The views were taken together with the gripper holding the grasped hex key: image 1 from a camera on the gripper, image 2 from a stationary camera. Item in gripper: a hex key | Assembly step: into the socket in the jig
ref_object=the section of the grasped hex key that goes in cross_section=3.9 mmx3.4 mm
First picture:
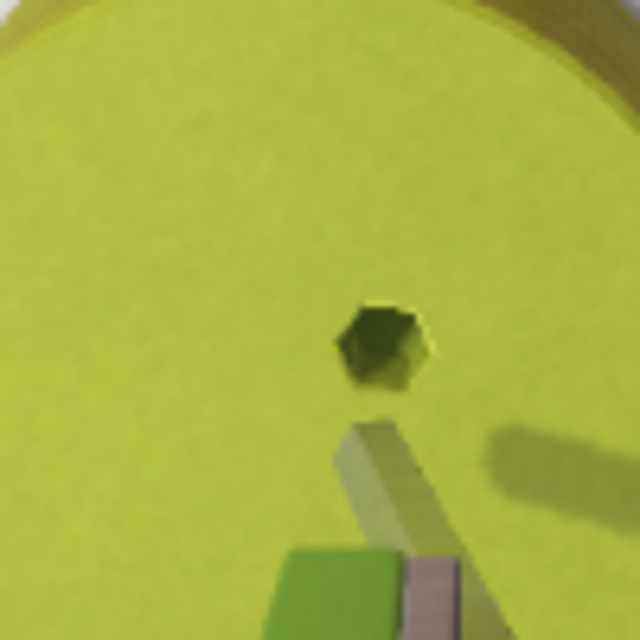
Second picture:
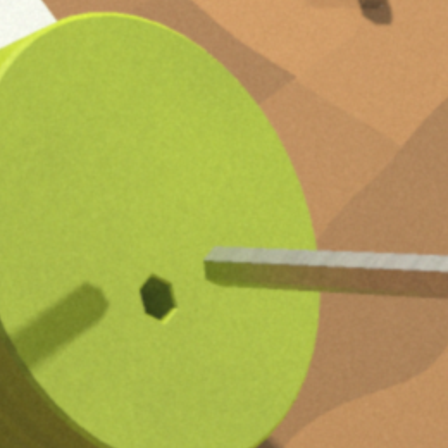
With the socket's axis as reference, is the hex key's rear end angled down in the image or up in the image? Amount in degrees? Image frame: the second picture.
down, 15°

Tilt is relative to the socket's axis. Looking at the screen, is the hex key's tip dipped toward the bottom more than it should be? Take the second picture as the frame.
No

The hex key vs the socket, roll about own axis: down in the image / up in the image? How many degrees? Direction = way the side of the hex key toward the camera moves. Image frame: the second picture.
down, 5°

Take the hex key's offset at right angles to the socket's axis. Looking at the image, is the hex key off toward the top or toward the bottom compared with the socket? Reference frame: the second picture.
It's off toward the top of the image.

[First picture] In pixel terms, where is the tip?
(372, 457)

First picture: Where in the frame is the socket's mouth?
(384, 349)

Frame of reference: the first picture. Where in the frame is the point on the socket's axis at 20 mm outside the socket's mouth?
(354, 535)

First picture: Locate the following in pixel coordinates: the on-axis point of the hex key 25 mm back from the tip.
(444, 602)

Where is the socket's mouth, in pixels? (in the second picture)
(158, 298)

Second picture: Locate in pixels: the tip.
(215, 266)

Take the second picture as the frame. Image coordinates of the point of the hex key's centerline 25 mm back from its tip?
(418, 276)

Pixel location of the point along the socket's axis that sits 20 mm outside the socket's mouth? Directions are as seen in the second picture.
(304, 249)

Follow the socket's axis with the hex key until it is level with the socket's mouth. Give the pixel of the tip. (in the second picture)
(150, 288)

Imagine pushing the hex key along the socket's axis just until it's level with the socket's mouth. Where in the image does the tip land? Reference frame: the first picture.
(384, 376)
